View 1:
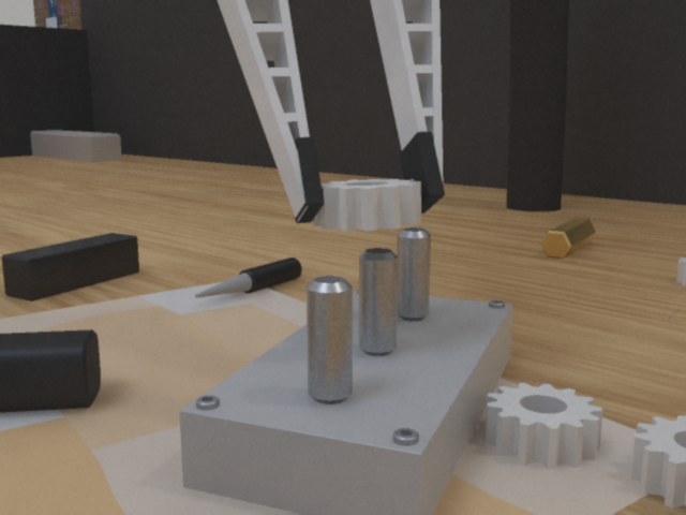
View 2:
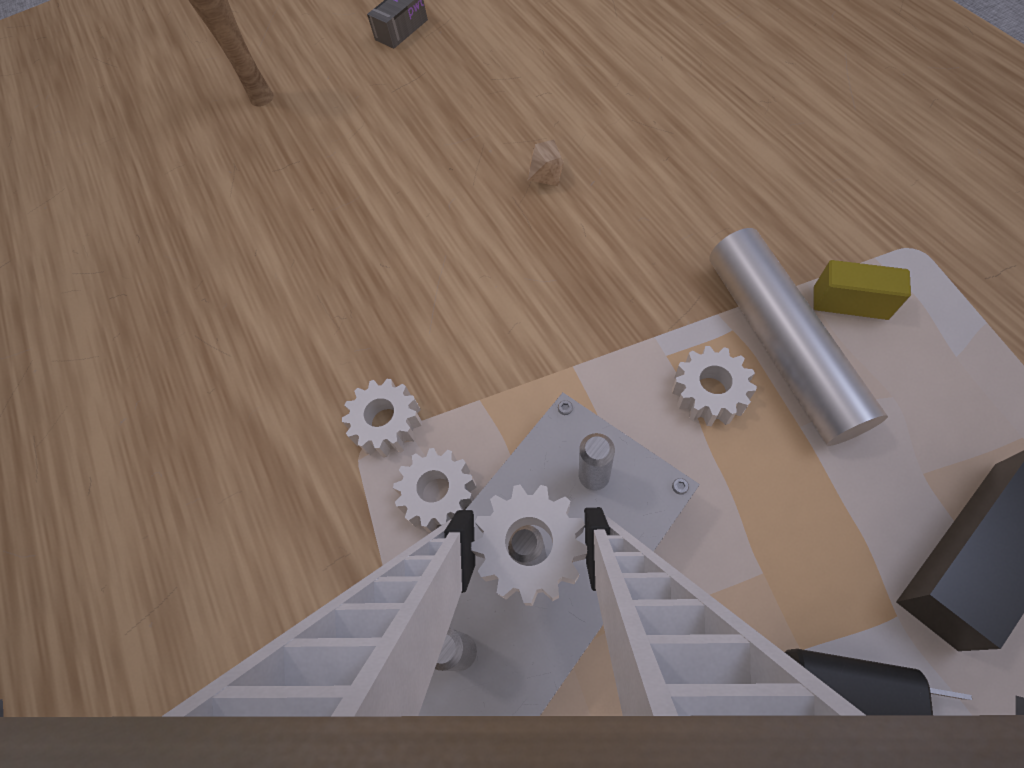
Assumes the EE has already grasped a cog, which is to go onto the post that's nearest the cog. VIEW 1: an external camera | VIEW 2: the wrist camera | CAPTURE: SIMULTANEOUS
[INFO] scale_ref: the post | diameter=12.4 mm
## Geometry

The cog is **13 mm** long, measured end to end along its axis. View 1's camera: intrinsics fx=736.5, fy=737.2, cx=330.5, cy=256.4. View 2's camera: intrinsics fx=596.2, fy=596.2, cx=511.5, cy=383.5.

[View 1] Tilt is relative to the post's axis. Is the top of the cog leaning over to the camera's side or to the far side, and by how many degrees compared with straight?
To the far side, 2 degrees.
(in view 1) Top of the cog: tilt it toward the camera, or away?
Toward
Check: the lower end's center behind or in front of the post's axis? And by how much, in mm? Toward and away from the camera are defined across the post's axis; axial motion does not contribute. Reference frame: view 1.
behind, 2 mm
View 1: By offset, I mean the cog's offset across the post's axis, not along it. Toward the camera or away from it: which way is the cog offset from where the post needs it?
Away
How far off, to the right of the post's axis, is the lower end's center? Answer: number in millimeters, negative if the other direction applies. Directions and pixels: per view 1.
-4
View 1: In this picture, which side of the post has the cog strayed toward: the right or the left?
It has strayed toward the left.
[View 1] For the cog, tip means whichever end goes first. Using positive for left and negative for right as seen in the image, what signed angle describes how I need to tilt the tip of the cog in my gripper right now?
2°
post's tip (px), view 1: (378, 250)
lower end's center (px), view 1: (367, 222)
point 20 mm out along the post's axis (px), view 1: (378, 187)
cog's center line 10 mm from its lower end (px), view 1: (366, 191)
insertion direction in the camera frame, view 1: [0.01, 0.98, 0.21]
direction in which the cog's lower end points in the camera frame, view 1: [0.04, 0.98, 0.18]
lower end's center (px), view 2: (530, 547)
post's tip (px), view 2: (524, 542)
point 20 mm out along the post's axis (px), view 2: (519, 528)
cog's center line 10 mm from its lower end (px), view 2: (529, 542)
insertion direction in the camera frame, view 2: [0.09, 0.43, 0.90]
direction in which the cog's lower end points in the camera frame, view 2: [0.07, 0.40, 0.91]
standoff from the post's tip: 9 mm
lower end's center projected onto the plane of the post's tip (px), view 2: (532, 552)
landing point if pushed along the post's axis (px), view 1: (367, 249)
